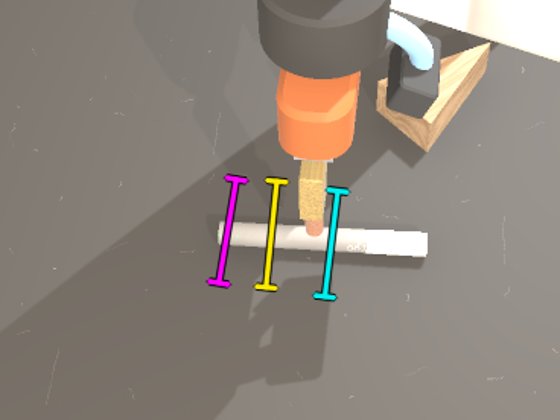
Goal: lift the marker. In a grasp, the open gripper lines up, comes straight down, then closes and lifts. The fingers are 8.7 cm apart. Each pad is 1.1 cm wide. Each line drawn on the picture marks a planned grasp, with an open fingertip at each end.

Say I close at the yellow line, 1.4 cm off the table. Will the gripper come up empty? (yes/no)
yes
